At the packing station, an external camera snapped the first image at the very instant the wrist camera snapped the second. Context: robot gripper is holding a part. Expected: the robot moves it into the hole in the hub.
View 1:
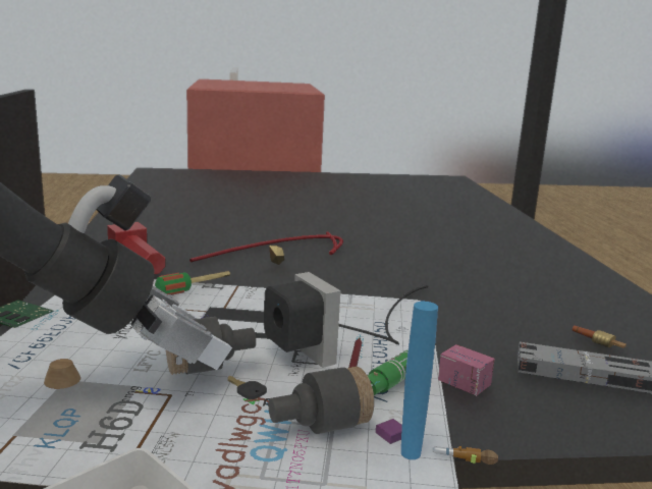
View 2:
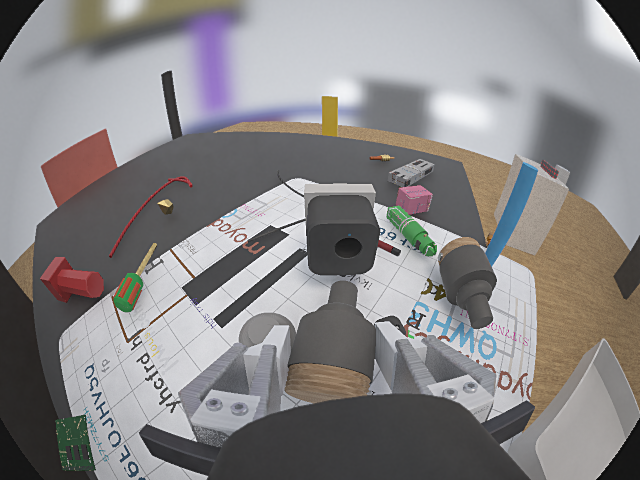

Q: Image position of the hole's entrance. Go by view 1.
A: (277, 317)
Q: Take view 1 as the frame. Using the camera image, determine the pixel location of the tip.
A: (253, 337)
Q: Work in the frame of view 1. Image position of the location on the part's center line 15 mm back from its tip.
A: (238, 339)
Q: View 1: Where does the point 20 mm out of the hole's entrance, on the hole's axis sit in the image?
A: (259, 321)
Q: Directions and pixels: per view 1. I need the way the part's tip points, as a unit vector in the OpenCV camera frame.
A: [0.93, -0.08, 0.35]
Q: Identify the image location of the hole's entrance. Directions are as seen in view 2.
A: (348, 248)
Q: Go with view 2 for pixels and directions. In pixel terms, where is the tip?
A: (344, 288)
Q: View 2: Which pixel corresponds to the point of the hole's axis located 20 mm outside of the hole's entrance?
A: (351, 268)
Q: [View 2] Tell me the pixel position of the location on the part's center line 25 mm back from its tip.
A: (339, 318)
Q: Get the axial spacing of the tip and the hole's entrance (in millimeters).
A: 23.7
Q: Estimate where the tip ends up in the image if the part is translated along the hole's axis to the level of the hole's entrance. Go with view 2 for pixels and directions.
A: (341, 265)
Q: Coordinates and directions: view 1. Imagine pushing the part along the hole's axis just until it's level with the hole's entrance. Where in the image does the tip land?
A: (275, 332)
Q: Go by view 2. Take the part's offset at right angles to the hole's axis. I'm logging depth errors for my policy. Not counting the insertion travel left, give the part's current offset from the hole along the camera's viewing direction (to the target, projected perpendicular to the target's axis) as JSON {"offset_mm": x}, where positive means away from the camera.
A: {"offset_mm": 16.7}
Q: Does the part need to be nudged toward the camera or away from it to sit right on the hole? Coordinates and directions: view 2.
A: Toward it
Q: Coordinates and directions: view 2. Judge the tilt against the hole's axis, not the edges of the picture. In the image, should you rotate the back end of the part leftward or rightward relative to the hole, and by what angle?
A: Rightward, 12°
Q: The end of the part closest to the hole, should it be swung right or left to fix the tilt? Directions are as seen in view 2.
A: It should be swung left.
